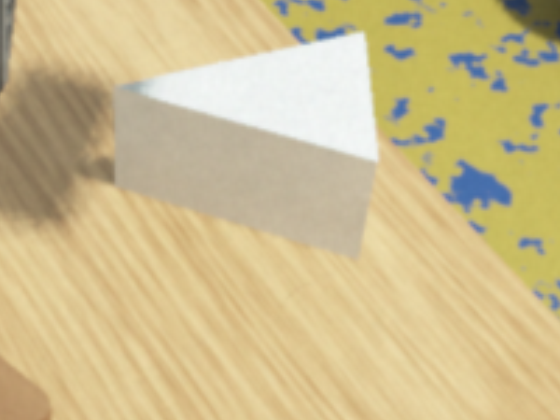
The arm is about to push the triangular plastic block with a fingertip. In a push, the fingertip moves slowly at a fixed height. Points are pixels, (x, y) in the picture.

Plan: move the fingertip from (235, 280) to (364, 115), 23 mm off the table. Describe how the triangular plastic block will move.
It slides, and turns counterclockwise by about 55° (seen from above).
